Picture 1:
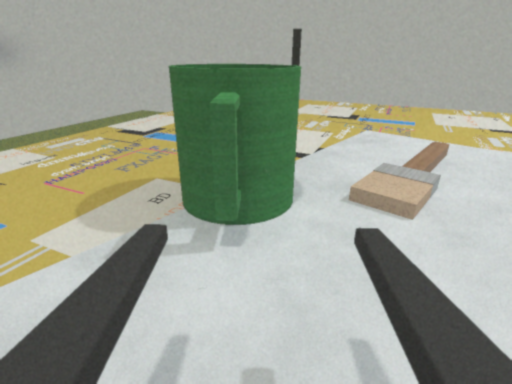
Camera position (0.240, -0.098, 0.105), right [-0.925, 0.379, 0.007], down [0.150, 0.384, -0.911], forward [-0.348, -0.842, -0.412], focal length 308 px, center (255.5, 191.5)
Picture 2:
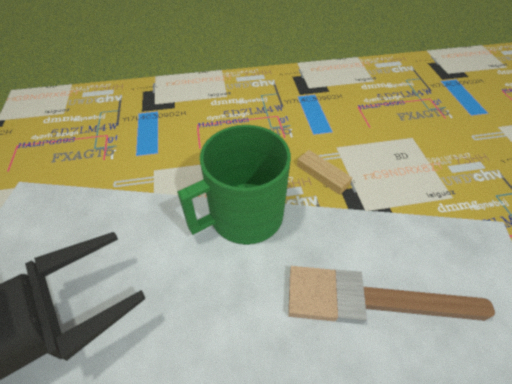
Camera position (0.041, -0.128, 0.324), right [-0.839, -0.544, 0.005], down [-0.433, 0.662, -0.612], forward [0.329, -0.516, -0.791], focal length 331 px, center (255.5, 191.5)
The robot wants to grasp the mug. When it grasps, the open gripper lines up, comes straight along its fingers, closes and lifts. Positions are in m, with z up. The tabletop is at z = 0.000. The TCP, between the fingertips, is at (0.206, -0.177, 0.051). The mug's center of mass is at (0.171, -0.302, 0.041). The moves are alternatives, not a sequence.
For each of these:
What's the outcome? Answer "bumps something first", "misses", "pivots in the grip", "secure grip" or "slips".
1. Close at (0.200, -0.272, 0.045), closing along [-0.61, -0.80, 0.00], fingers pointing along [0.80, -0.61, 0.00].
bumps something first
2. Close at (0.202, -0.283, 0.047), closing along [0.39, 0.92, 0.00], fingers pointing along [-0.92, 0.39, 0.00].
bumps something first
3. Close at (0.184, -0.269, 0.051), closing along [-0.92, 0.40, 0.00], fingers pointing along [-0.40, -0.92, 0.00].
secure grip
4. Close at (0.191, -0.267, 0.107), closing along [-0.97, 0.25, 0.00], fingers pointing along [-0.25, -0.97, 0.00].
misses
